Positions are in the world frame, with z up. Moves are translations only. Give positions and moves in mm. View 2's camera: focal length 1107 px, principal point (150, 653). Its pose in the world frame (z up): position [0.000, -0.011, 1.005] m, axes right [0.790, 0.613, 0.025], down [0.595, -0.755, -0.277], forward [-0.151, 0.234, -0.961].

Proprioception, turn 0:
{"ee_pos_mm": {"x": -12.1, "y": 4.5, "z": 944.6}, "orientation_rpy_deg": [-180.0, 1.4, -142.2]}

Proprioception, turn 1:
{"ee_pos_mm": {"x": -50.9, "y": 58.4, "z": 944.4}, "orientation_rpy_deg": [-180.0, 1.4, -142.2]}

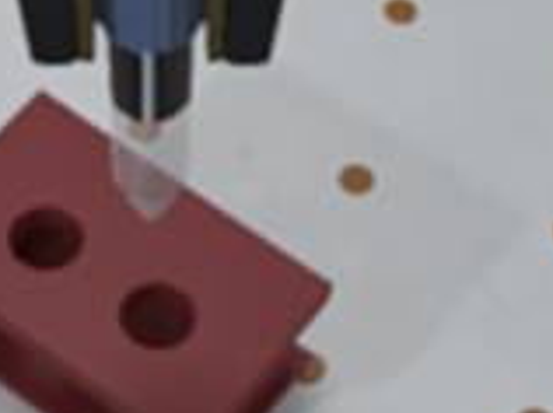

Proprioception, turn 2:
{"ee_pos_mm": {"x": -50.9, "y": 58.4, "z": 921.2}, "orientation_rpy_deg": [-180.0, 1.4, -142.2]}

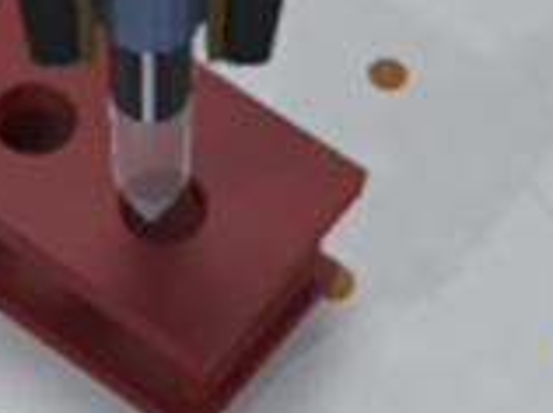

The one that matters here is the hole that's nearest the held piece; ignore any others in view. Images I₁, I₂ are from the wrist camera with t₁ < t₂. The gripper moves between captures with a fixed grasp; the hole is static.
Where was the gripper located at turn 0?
{"x": -12.1, "y": 4.5, "z": 944.6}
